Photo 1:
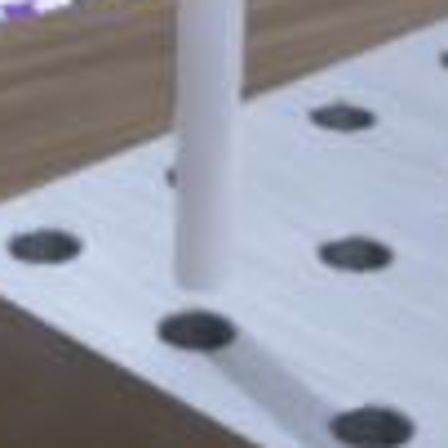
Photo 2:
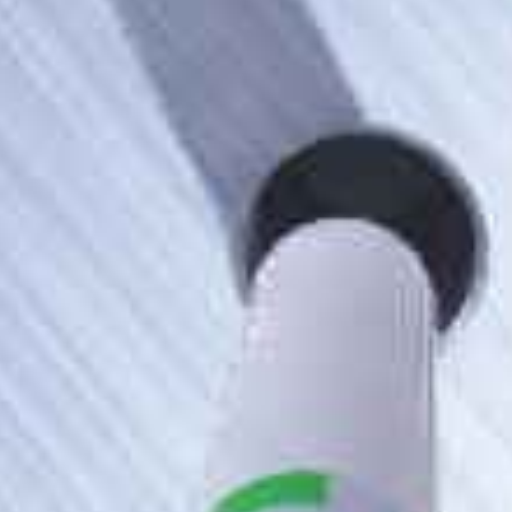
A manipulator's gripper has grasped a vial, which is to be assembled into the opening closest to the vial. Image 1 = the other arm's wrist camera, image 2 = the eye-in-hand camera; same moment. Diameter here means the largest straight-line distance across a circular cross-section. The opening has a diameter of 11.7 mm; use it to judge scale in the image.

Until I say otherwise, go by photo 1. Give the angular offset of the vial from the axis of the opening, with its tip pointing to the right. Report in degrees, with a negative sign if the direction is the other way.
0

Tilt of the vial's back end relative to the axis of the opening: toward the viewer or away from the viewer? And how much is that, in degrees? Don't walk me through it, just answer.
0°

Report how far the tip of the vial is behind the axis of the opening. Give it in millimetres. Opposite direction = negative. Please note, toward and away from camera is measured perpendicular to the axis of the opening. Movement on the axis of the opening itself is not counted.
1.3

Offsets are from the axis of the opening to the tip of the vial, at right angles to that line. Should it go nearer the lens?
Yes
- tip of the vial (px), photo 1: (202, 280)
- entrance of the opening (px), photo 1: (197, 329)
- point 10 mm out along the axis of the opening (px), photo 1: (200, 267)
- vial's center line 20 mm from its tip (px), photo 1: (206, 149)
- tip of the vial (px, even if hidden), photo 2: (343, 308)
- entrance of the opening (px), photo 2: (359, 252)
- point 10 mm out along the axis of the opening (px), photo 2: (353, 293)
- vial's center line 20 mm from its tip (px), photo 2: (330, 409)
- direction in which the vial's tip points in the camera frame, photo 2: [0.05, 0.06, 1.00]
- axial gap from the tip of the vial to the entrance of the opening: 7.3 mm
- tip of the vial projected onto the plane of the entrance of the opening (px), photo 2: (348, 277)
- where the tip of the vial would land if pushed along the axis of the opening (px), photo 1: (200, 324)

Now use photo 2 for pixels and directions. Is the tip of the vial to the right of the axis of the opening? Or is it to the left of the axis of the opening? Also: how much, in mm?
left, 0.6 mm

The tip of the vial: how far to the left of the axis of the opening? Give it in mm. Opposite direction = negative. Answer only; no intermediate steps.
0.6
